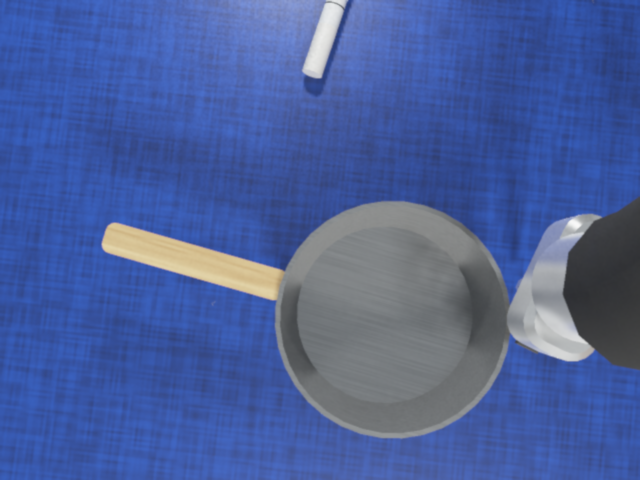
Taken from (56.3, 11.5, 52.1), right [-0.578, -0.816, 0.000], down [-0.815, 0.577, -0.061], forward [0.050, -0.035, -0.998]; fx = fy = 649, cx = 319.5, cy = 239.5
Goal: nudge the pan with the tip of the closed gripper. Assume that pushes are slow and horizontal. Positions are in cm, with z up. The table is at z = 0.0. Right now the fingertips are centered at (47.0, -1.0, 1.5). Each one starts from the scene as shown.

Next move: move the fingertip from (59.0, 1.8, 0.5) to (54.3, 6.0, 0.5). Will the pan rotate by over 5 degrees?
No

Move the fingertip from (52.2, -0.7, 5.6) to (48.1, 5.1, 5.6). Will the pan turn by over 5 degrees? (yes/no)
yes

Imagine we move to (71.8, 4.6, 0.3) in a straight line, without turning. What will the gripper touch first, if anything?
The pan

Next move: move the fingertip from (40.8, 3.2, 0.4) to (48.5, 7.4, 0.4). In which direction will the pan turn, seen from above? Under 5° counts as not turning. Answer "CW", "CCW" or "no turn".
no turn

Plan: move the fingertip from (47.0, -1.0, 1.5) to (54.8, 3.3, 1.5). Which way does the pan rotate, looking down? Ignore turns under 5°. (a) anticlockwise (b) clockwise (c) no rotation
a

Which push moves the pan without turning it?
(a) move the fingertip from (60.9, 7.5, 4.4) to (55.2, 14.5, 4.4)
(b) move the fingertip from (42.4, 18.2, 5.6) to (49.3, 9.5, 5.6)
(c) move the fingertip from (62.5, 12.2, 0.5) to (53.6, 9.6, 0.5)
(c)

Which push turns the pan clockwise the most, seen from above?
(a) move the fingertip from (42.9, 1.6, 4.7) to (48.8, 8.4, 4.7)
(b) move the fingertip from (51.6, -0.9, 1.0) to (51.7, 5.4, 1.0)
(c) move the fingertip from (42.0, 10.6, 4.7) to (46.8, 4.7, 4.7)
(a)

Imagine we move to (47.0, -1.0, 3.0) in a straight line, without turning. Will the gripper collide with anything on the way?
No.

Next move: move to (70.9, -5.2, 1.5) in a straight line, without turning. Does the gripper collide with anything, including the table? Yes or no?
No
